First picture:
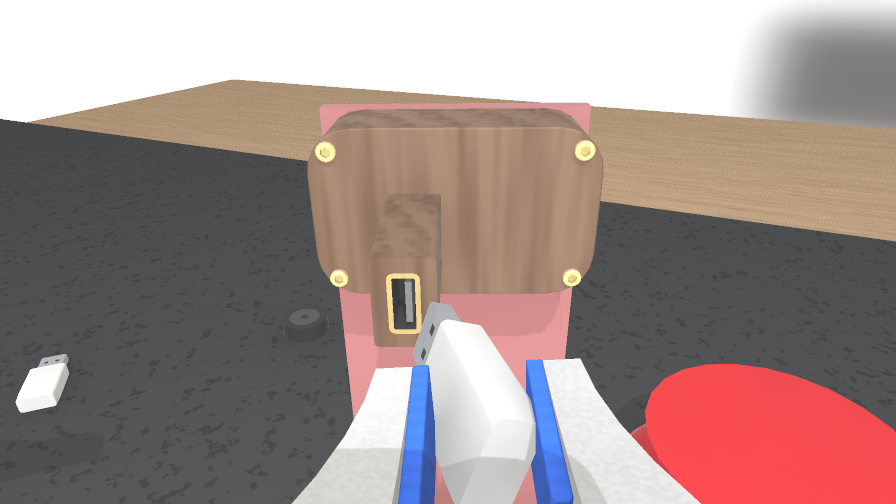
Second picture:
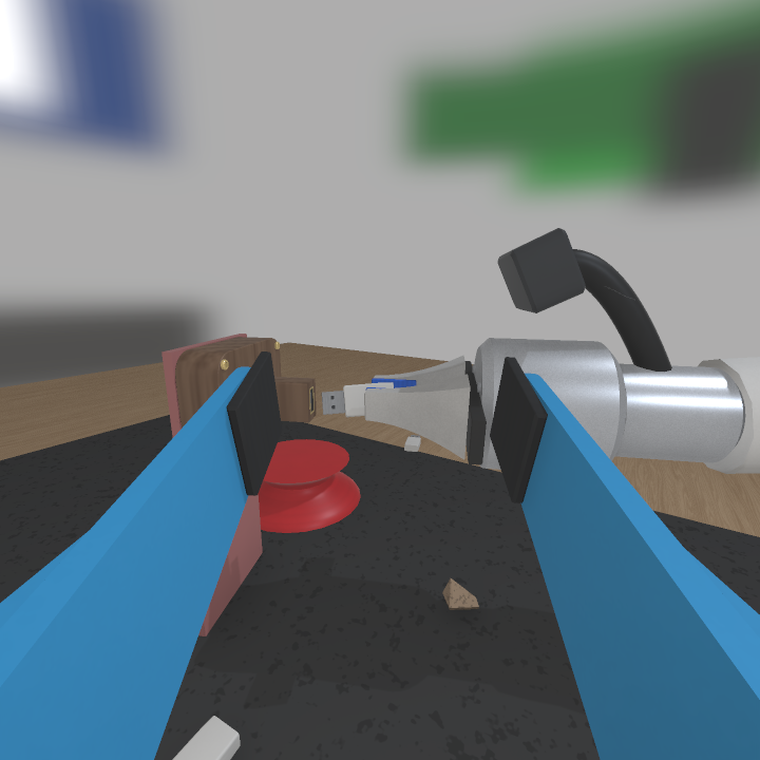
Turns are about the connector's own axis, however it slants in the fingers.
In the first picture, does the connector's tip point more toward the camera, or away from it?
away
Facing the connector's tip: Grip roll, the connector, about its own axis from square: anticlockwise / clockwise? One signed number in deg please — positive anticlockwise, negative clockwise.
24
